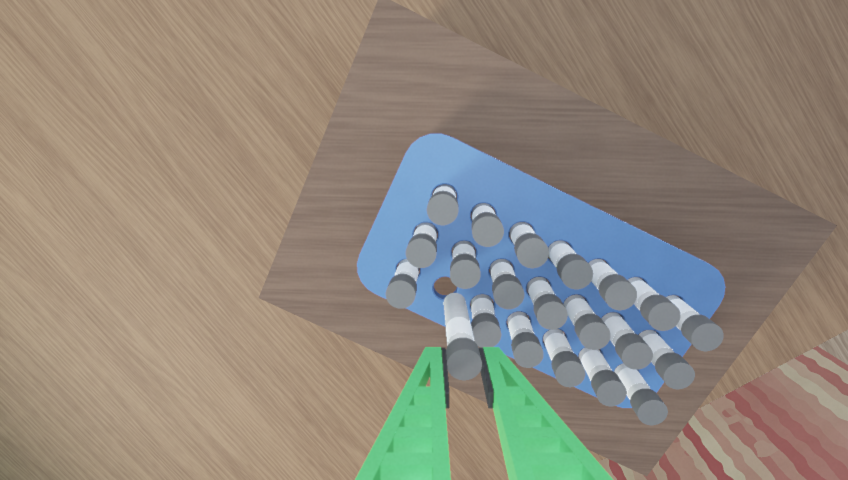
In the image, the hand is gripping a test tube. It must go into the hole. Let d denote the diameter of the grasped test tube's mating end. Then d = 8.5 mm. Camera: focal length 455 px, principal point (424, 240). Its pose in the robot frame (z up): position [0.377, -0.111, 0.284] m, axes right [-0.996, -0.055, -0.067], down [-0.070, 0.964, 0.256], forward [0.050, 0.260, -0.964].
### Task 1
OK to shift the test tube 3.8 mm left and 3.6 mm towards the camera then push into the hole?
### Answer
No. Tilt the test tube's rear end 3.8° left, pivoting on its tip. Then make that move, and push it straight in.
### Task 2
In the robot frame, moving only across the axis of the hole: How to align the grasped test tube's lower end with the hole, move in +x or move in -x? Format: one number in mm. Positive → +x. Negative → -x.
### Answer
3.9
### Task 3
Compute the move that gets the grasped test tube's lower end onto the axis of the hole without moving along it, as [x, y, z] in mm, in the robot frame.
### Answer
[3.9, -3.4, 0.0]
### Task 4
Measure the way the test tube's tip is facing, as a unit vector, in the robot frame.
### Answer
[0.07, -0.02, -1.00]
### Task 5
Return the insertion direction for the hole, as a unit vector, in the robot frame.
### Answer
[0.00, 0.00, -1.00]
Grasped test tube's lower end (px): (454, 301)
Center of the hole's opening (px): (445, 288)
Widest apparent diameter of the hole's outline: 24 px
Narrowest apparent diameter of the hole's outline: 23 px
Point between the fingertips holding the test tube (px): (461, 354)
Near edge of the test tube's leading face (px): (454, 292)
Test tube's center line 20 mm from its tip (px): (458, 325)
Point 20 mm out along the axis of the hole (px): (444, 308)
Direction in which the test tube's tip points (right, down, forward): [0.00, -0.28, 0.96]
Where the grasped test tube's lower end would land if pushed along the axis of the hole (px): (454, 297)
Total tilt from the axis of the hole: 4.0°
